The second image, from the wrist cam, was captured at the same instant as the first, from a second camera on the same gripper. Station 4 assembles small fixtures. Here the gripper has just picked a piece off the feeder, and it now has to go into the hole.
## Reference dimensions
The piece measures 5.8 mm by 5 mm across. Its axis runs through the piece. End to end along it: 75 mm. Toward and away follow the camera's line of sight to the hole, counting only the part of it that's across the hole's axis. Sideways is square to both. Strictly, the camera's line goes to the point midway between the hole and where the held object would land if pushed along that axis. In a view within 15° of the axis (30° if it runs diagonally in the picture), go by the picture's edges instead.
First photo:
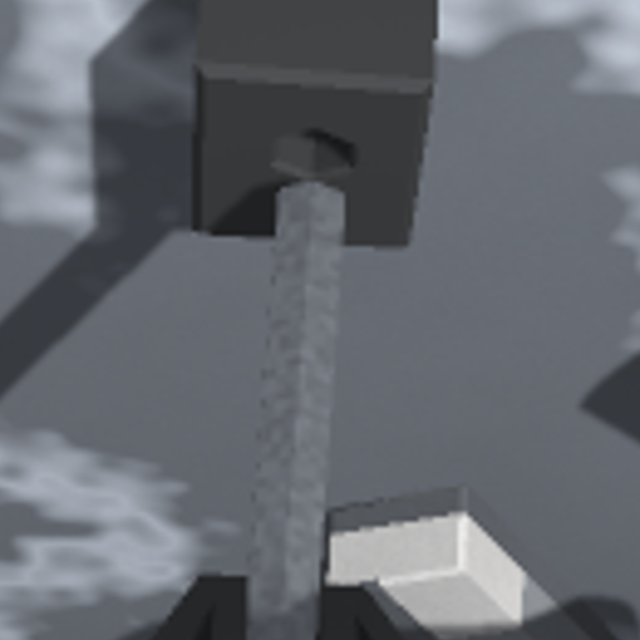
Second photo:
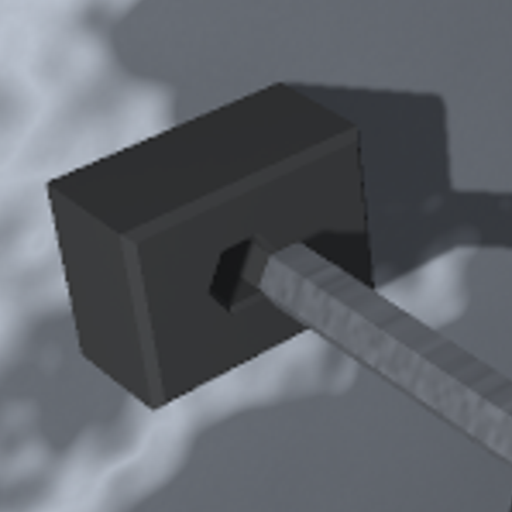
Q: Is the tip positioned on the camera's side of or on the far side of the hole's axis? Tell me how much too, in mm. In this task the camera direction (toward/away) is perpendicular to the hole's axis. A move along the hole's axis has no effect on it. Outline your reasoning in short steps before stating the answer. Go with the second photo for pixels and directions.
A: The second photo: tip at (284, 272), hole at (245, 274)
The first photo: tip at (311, 198), hole at (313, 155)
Let g be the gap along the axis, d the offset away from the second photo's camera, and s the offset downward in the second photo
s ≈ -1.9 mm
In the second photo it looks 2.6 mm out along the axis: 0.7 g + 0.71 d + 0.01 s = 2.6
In the first photo it looks 0.1 mm across the axis (right is positive): -0.8 d - 0.61 s = 0.1
Solving: g = 2.4 mm, d = 1.3 mm
Answer: far side, 1.3 mm
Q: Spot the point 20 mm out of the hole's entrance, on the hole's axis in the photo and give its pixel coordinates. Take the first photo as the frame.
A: (297, 386)
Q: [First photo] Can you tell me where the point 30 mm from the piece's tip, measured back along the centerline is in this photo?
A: (285, 552)
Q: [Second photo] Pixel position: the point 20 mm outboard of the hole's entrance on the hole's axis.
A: (397, 377)
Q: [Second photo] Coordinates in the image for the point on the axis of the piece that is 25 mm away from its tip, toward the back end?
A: (482, 405)
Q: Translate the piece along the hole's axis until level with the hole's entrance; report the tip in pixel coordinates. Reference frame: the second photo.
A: (268, 261)
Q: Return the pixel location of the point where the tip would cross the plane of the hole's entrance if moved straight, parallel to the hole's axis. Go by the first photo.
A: (313, 173)
